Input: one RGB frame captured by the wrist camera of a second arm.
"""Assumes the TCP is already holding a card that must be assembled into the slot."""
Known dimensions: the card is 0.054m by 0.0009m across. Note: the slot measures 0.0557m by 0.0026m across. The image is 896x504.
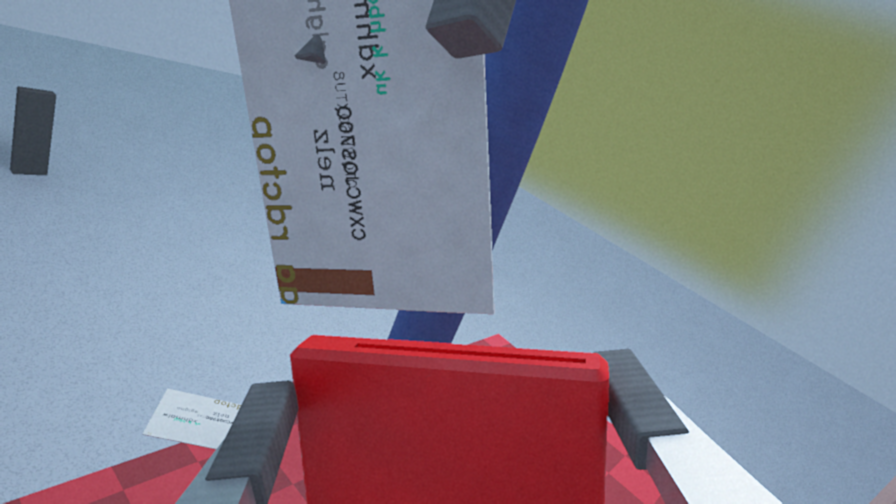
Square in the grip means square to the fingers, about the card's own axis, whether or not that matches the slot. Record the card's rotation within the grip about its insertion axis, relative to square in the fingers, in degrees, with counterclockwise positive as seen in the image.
+25°
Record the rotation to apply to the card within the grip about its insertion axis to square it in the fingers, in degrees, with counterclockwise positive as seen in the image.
-25°
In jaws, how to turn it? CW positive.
+25°
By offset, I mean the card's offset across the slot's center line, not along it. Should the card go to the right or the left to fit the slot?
It should go to the right.
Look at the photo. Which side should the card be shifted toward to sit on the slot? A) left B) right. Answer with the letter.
B
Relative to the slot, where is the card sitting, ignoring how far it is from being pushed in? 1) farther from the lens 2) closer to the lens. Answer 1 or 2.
1
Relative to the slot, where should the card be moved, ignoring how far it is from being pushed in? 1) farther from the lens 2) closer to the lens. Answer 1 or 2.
2
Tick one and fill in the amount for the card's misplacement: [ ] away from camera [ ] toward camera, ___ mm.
Away from camera, 4.4 mm
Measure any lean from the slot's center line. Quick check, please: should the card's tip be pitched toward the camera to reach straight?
Yes
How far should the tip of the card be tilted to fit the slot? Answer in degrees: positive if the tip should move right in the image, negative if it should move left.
-2°
